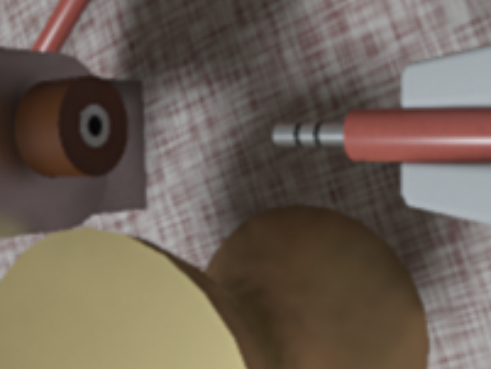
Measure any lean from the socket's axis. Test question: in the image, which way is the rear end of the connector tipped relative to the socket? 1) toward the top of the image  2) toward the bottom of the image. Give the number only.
2
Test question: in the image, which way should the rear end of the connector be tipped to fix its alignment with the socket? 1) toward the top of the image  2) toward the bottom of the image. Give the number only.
1
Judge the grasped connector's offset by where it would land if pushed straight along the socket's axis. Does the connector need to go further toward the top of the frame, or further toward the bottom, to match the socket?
Further toward the top
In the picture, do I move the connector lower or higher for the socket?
Move it higher in the picture.
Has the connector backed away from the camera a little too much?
Yes
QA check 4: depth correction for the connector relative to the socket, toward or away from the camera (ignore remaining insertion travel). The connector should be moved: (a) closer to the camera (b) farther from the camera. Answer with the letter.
a
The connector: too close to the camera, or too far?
Too far
